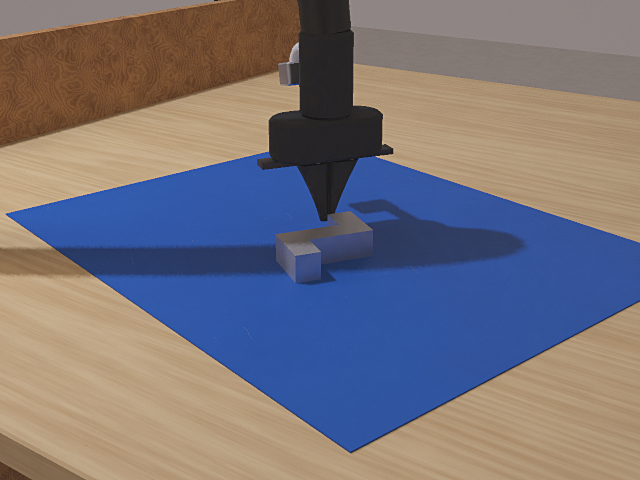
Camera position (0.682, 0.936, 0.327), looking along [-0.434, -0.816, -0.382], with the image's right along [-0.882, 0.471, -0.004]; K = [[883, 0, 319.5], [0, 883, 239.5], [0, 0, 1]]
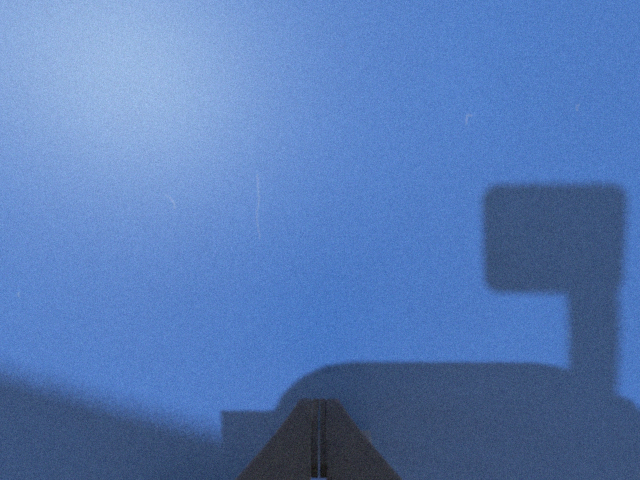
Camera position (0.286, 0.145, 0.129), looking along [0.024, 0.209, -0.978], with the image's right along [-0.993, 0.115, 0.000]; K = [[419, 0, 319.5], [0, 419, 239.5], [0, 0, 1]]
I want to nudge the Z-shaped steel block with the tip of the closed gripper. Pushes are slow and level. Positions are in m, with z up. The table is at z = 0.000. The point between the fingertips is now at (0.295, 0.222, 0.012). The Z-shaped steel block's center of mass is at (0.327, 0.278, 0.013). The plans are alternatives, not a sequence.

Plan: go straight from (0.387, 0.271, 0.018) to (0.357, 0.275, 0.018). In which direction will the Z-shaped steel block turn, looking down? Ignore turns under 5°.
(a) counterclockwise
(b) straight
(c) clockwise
b

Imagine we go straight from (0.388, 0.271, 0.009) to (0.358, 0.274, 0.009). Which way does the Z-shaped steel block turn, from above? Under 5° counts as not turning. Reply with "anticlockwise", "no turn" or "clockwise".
no turn

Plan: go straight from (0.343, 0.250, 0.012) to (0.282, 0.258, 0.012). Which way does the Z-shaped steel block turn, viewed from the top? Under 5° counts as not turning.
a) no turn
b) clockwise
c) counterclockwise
b

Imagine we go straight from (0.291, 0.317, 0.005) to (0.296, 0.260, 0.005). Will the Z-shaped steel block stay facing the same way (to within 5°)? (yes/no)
no

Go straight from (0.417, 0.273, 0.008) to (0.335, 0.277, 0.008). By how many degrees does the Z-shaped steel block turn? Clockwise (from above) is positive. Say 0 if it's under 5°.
0

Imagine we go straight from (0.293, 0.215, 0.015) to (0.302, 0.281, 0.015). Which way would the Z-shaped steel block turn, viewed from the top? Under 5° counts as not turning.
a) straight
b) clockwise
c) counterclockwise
b

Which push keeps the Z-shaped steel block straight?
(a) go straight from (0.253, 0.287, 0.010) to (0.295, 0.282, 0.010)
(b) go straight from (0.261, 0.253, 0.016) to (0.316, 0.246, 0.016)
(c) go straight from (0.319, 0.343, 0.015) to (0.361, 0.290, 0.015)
(a)

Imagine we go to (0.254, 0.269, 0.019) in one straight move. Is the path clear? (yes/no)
no

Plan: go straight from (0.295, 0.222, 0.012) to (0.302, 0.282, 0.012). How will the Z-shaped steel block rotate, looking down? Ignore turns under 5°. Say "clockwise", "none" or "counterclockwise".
clockwise

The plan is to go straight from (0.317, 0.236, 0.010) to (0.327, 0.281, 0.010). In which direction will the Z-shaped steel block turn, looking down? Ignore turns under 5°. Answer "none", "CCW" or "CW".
none

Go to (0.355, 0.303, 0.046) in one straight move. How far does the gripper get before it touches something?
About 0.018 m

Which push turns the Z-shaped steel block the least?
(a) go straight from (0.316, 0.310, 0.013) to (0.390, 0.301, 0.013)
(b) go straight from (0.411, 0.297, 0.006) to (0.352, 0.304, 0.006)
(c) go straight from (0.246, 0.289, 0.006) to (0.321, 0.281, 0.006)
(c)

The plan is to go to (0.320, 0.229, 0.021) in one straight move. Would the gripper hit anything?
No.

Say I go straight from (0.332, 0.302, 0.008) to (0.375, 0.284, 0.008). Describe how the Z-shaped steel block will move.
It slides, and turns clockwise by about 25° (seen from above).
